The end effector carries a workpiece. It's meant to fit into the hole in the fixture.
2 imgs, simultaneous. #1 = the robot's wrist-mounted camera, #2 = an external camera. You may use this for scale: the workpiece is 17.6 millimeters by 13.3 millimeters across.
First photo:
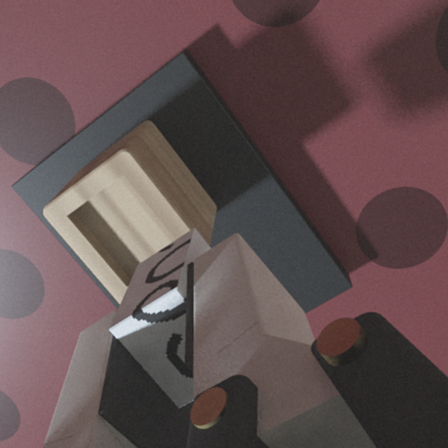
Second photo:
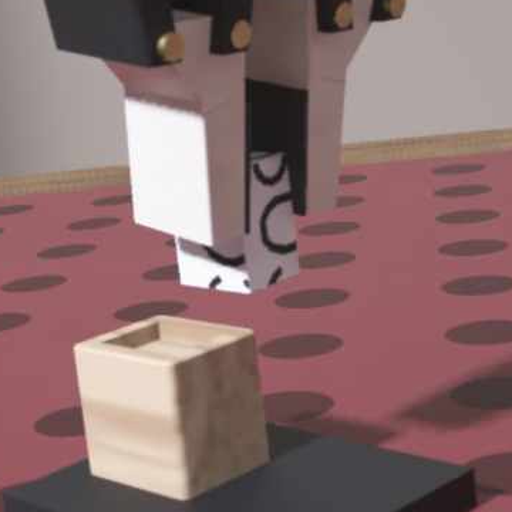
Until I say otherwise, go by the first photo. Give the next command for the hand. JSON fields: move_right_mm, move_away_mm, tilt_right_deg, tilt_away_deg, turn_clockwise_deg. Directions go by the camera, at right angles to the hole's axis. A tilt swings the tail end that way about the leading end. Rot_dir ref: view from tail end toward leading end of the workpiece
{"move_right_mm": -15.9, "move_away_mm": 0.4, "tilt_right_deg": 1, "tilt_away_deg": -1, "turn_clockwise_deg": 0}
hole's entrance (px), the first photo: (125, 232)
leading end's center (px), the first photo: (194, 281)
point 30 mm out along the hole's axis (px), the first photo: (85, 307)
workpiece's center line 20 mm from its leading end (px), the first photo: (180, 341)
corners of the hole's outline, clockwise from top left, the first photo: (66, 216), (123, 174), (183, 249), (126, 286)
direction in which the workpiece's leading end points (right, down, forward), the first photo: [0.13, -0.39, 0.91]
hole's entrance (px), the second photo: (163, 337)
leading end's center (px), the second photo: (240, 280)
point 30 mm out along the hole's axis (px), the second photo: (143, 181)
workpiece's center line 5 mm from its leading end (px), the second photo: (237, 254)
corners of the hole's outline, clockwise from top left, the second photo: (99, 342), (158, 321), (228, 332), (169, 355)
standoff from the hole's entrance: 10 mm
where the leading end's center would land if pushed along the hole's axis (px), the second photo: (246, 332)
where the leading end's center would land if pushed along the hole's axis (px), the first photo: (199, 258)
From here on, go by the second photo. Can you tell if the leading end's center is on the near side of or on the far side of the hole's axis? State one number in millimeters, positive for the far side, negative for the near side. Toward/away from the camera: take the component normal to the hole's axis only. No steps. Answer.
-3
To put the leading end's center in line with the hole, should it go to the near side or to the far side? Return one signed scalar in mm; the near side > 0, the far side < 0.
-3
